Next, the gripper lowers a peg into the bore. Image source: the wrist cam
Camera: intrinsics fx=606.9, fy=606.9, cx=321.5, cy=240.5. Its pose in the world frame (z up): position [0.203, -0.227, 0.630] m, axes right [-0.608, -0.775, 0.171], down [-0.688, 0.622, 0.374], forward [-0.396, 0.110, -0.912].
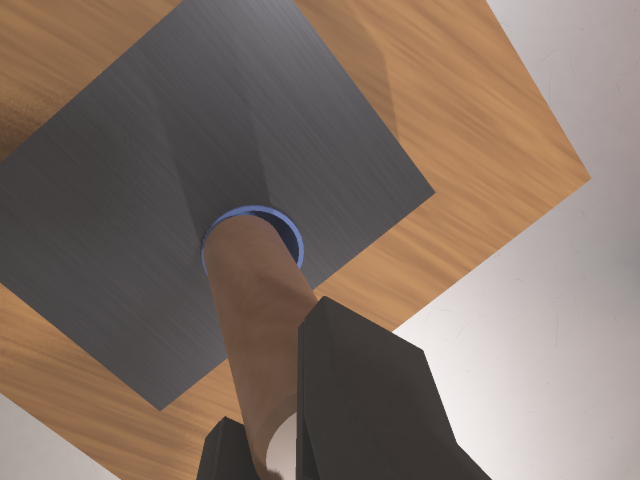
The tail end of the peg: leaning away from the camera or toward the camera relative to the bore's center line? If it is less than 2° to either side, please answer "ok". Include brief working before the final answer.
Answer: If it were straight, the peg would be seen about 23° from end-on
It's seen about 23° from end-on
Its tail end leans 23 - 23 = 0°
Answer: ok

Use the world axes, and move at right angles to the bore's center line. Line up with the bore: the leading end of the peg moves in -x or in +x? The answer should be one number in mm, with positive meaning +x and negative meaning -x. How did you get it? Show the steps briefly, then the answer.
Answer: Move right ≈ 3.2 mm, along [-0.54, -0.84, 0.00]
Move away from the camera ≈ 3.1 mm, along [-0.84, 0.54, 0.00]
x: 3.2 × -0.54 + 3.1 × -0.84 = -4.3 mm
Answer: -4.3

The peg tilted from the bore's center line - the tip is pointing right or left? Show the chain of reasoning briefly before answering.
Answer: Tip at (242, 250)
50 mm back along its center line: (272, 323)
If it were straight, that would be at (253, 328)
The difference has a component of 20.2 px right
At about 4.08 px/mm, that's 20.2 / 4.08 = 5.0 mm
Its tail end leans asin(5.0 / 50) = 6° that way, so its tip points left
Answer: left

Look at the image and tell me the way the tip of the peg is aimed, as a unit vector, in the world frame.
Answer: [0.04, 0.09, -1.00]

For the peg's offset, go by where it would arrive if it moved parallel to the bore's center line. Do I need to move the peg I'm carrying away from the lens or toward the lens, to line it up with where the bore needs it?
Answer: I need to move it away from the lens.

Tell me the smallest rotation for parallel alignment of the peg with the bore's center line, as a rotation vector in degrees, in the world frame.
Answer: [-5, 3, 0]

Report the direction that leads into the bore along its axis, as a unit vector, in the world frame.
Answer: [0.00, 0.00, -1.00]

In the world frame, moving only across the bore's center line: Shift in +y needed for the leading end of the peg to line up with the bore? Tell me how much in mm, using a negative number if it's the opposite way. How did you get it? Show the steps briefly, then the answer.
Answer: Move right ≈ 3.2 mm, along [-0.54, -0.84, 0.00]
Move away from the camera ≈ 3.1 mm, along [-0.84, 0.54, 0.00]
y: 3.2 × -0.84 + 3.1 × 0.54 = -1.0 mm
Answer: -1.0

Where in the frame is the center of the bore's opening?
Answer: (253, 254)

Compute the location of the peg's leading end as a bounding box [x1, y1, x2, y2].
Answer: [209, 219, 274, 280]

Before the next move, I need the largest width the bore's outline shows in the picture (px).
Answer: 93 px

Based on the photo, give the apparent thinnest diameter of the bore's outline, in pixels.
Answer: 84 px

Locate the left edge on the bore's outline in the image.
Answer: (207, 261)

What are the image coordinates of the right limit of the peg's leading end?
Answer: (274, 244)

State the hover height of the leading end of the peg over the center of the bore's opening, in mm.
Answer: 2.5 mm

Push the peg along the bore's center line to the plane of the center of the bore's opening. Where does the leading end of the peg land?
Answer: (242, 247)

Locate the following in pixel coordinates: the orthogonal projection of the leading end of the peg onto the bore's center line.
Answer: (253, 257)
